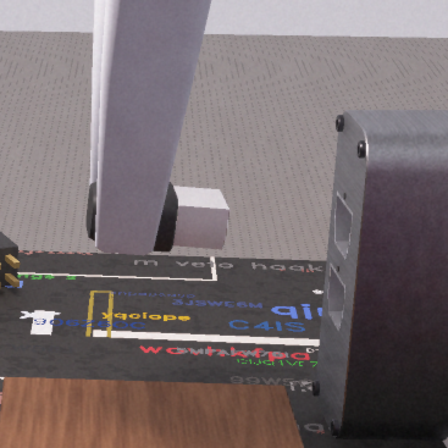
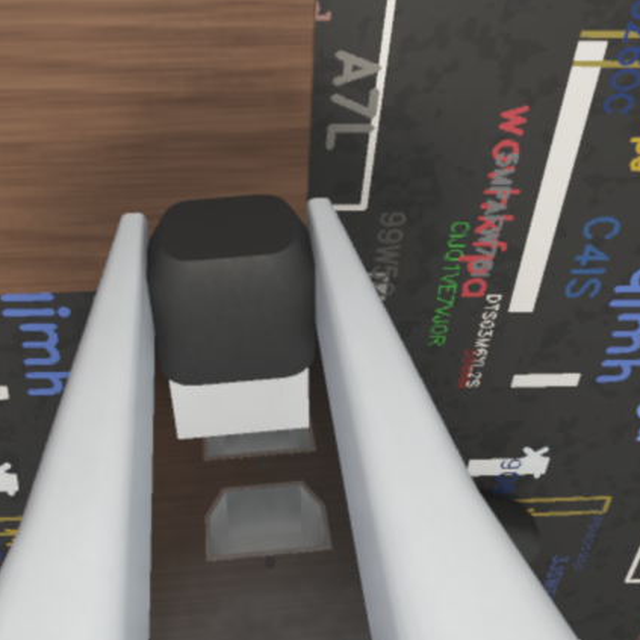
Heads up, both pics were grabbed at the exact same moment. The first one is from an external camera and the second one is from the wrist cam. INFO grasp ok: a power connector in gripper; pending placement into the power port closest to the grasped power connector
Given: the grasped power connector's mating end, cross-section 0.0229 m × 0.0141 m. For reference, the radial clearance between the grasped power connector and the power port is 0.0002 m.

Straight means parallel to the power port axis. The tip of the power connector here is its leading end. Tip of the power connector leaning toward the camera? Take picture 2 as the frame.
No

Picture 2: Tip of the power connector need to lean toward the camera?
Yes

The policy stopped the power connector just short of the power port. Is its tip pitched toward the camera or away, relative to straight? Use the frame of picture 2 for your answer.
Its tip is pitched away from the camera.

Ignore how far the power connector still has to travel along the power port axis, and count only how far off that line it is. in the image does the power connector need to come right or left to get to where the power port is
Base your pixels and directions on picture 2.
right

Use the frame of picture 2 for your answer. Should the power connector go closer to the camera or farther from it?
Farther

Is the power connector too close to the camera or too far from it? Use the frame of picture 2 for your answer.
Too close
